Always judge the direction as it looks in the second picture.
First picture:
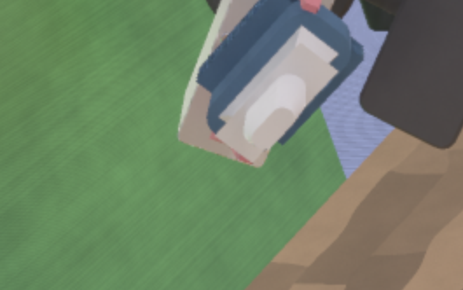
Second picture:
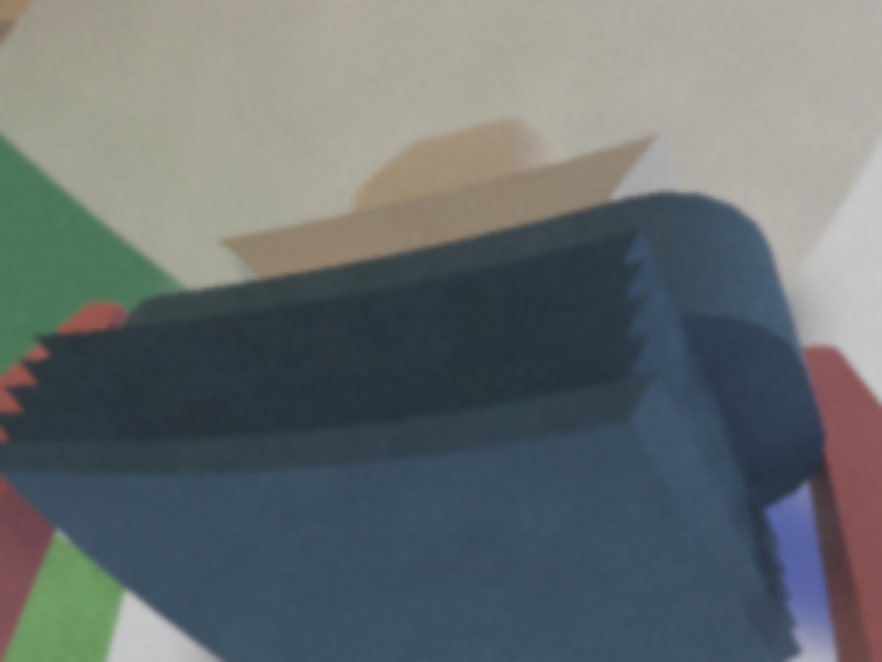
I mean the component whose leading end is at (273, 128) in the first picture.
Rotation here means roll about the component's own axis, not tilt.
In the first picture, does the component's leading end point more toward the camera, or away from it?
toward

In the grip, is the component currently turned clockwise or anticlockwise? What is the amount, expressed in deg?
18° anticlockwise

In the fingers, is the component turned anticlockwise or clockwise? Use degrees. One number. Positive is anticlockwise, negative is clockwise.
18
